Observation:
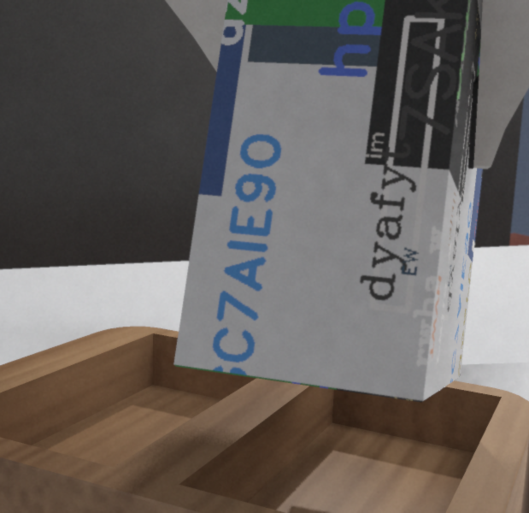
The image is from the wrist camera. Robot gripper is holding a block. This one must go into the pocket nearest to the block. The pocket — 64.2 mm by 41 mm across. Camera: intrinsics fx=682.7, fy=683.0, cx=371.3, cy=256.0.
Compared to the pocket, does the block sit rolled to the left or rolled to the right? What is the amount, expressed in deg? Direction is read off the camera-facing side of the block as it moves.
6.3° right
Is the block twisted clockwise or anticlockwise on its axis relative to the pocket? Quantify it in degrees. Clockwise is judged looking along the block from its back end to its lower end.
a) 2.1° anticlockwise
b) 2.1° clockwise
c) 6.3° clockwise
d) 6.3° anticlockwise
d
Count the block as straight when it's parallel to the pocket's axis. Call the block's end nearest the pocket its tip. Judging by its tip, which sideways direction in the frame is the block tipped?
Left
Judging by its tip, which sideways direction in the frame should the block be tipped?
Right
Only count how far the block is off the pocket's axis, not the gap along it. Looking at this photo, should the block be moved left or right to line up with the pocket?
It should be moved right.
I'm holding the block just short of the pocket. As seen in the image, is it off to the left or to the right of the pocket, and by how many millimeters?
To the left, 5 mm
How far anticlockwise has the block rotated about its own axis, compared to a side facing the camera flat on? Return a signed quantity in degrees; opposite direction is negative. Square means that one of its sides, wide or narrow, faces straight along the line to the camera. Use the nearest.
-13.7
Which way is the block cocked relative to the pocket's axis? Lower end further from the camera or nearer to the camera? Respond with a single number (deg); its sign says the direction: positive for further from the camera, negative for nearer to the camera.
-15.3
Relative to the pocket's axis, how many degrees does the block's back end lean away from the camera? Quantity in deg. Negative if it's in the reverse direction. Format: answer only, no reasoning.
15.3
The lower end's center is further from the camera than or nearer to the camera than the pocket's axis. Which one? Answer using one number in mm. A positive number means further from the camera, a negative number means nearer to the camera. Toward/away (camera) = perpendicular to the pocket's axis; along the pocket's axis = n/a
-10
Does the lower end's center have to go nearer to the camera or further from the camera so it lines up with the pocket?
further
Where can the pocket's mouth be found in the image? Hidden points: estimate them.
(368, 433)
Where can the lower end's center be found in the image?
(346, 373)
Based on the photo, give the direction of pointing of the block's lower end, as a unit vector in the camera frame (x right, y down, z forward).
[-0.12, 0.99, -0.09]
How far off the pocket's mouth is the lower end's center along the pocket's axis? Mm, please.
15 mm
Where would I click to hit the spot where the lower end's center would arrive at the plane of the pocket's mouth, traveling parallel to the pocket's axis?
(341, 454)
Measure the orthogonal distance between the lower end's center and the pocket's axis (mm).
11
